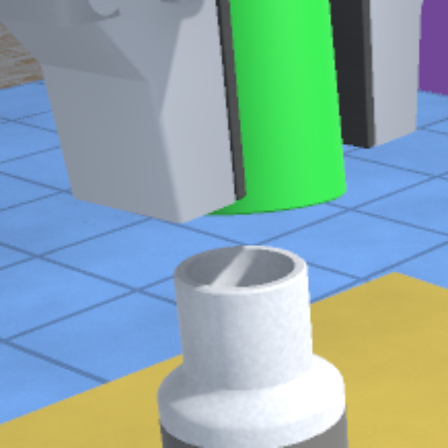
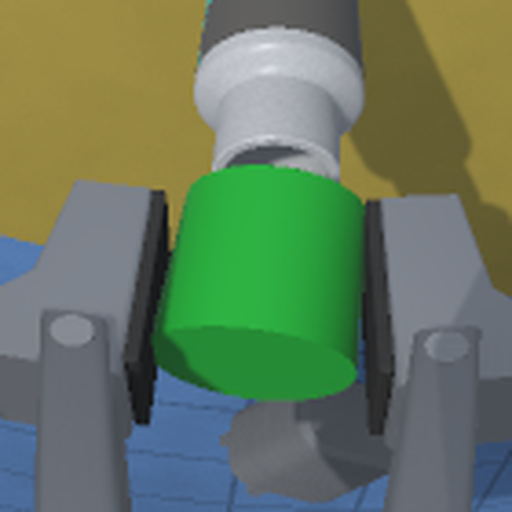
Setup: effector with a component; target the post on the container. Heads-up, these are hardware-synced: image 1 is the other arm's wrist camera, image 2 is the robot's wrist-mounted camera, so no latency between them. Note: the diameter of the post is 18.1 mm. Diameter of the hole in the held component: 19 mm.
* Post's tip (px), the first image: (240, 267)
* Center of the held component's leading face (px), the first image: (256, 198)
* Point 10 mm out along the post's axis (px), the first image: (233, 195)
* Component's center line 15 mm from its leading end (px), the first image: (242, 79)
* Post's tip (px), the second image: (276, 177)
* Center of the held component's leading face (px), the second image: (276, 210)
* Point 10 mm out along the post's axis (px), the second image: (274, 226)
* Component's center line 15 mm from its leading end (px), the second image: (262, 299)
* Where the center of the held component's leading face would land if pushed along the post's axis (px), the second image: (278, 160)
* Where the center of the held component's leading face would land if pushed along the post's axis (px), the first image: (262, 273)

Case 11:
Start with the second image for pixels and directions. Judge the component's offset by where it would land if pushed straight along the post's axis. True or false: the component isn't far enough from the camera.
True

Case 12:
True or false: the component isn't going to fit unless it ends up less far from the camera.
False

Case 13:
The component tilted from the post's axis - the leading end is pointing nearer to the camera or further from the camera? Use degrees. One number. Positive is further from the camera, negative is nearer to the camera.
-7

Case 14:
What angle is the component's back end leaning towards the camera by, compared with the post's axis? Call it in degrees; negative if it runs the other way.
-7

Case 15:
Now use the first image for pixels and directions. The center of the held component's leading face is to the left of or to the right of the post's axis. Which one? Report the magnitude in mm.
2.9 mm right

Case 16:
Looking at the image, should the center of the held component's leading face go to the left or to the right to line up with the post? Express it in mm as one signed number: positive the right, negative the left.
-2.9

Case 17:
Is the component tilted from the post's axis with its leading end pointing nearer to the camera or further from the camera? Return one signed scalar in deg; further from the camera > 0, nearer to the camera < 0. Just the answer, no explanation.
-9
